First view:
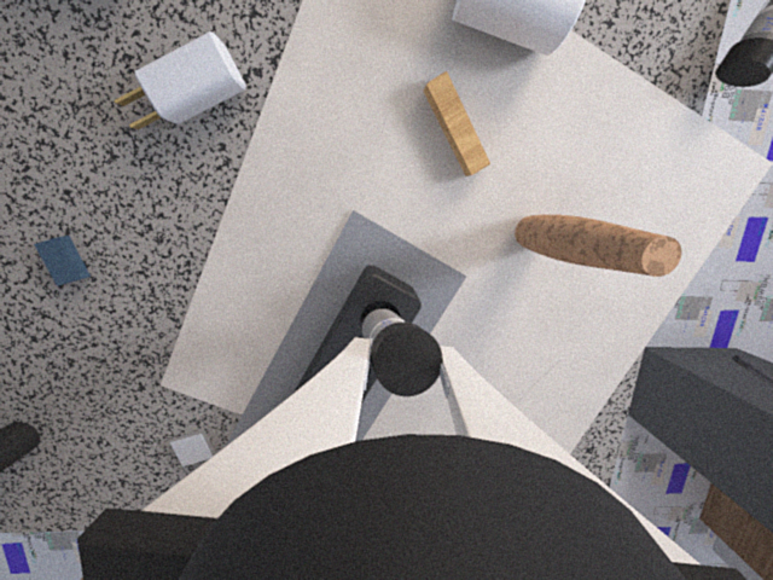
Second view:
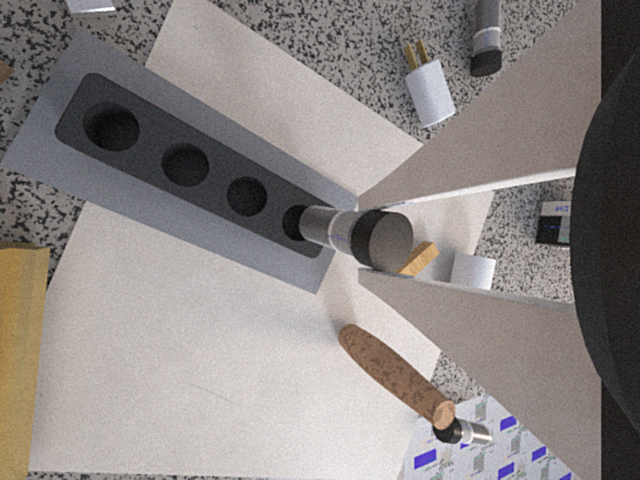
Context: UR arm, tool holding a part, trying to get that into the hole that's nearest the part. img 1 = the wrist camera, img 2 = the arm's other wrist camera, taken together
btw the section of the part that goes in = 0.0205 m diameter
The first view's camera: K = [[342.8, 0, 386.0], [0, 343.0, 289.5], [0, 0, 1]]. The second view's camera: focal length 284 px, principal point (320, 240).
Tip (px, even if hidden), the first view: (381, 328)
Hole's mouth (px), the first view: (380, 320)
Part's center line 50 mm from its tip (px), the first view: (402, 354)
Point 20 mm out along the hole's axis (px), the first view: (382, 333)
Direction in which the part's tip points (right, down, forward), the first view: [-0.17, -0.09, 0.98]
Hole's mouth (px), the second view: (299, 223)
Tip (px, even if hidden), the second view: (314, 223)
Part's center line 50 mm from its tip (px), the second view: (374, 238)
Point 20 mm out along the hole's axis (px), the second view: (311, 224)
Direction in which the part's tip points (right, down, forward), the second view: [-0.53, -0.18, 0.83]
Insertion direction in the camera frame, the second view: [-0.38, -0.08, 0.92]
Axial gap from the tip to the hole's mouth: 19.0 mm
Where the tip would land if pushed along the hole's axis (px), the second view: (303, 222)
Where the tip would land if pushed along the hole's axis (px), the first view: (379, 316)
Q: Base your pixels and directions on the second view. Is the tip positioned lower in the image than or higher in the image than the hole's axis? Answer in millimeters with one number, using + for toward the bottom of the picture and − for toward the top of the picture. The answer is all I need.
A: -0.6
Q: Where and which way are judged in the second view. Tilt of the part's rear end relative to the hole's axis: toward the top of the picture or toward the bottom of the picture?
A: Down
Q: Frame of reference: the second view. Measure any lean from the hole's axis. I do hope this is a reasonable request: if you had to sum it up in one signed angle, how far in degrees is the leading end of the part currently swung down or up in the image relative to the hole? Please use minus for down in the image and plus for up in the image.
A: +5°
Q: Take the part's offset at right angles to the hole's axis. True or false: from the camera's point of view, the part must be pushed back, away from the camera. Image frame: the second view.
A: False
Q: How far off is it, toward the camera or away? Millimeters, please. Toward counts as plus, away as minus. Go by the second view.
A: -2.2 mm
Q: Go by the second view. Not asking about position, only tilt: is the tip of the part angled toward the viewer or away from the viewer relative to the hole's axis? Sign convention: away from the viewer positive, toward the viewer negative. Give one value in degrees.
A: -10
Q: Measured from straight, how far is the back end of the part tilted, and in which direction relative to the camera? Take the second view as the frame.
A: 10°, away from the camera
